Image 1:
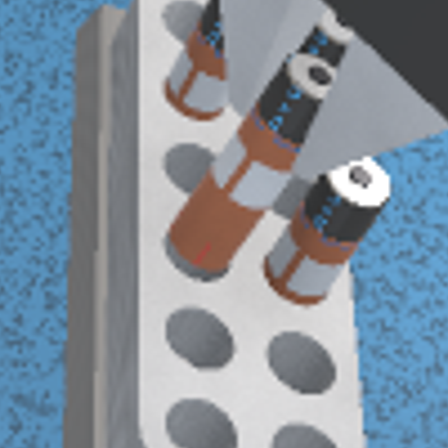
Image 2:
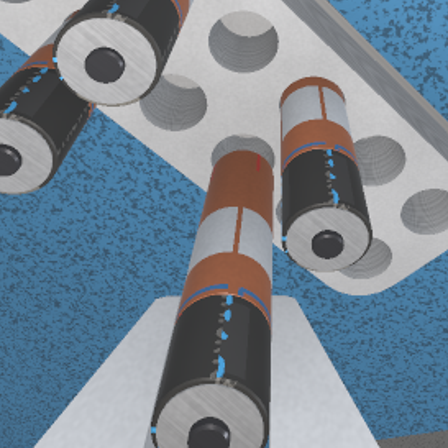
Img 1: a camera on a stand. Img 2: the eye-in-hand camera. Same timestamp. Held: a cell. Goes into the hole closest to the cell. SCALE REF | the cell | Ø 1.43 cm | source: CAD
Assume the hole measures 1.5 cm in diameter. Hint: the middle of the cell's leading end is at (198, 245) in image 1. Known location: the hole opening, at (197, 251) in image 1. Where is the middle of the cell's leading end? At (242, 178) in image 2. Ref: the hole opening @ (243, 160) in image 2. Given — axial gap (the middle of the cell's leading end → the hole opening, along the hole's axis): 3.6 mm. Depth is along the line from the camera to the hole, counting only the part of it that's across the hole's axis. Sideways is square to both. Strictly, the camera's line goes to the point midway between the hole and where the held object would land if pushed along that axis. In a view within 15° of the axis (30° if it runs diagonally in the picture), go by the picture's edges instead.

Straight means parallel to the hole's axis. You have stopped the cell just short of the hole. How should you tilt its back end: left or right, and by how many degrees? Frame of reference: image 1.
Left, 4°
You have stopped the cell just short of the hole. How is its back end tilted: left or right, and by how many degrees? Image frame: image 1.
Right, 4°
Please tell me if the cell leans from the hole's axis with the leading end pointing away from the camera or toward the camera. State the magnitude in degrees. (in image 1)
Toward, 11 deg
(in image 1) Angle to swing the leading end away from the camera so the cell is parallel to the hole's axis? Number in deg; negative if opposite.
11
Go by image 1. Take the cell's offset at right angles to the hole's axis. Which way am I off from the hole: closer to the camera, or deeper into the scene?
Closer to the camera.
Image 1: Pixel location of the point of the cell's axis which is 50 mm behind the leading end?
(317, 77)
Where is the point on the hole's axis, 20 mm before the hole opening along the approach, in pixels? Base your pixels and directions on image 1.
(232, 193)
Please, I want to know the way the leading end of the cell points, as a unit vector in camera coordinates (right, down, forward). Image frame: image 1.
[-0.41, 0.77, 0.50]
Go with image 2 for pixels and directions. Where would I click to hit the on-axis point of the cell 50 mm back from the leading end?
(210, 432)
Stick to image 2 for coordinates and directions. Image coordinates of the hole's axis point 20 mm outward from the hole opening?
(235, 237)
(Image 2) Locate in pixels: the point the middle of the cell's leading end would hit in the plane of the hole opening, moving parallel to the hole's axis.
(243, 166)
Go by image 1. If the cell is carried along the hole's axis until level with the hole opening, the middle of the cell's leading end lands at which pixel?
(192, 255)
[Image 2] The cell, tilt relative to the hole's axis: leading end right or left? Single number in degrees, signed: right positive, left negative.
1
